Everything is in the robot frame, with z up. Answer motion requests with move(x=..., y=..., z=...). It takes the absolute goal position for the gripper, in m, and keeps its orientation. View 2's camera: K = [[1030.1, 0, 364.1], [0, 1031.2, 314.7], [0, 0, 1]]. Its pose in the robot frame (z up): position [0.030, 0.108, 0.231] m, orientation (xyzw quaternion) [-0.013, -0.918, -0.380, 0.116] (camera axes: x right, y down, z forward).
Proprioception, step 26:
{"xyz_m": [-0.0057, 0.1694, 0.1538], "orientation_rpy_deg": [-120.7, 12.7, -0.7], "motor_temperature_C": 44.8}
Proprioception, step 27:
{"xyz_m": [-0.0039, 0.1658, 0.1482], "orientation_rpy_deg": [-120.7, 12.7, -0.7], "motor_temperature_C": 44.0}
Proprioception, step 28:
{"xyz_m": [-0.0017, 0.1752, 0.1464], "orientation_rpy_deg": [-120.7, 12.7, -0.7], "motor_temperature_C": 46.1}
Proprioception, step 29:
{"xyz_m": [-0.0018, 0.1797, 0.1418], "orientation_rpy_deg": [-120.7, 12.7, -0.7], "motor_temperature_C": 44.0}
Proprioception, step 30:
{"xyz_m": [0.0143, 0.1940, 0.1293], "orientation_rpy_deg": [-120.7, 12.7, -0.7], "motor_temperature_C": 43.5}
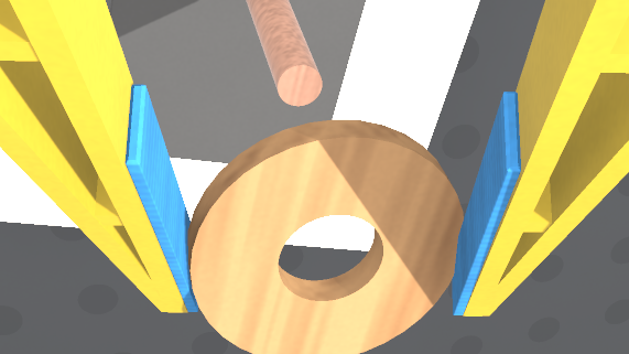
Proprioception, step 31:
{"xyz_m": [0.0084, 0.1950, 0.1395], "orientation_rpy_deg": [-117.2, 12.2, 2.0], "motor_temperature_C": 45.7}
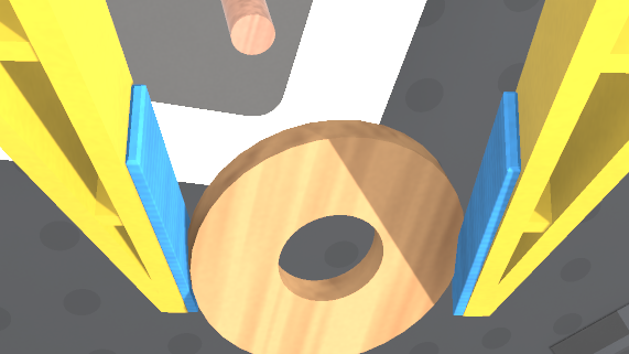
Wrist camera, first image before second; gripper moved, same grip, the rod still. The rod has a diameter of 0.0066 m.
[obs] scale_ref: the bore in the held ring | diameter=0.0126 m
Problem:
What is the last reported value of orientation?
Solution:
[-117.2, 12.2, 2.0]
